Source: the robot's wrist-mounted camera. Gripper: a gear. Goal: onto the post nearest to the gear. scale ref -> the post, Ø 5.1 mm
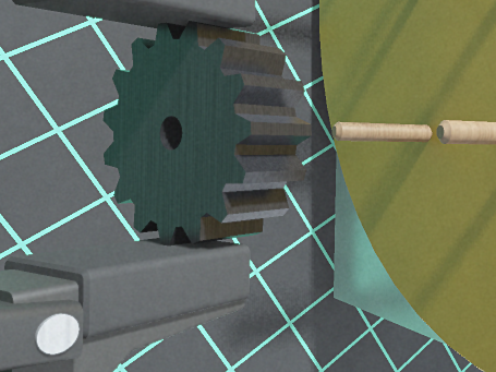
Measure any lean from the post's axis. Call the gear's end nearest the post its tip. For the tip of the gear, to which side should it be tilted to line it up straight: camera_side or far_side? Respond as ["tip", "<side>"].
["tip", "camera_side"]

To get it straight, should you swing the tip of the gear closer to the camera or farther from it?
closer

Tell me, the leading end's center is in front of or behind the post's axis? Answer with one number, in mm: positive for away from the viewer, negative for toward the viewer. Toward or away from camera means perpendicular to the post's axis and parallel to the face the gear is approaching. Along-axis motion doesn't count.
0.2
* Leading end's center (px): (234, 134)
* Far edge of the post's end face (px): (436, 131)
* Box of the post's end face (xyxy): [436, 125, 444, 138]
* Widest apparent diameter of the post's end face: 13 px
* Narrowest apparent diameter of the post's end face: 8 px
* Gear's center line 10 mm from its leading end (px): (180, 133)
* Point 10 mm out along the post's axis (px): (399, 130)
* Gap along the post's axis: 41.8 mm
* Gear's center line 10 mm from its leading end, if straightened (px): (169, 133)
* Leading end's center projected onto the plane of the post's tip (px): (439, 138)
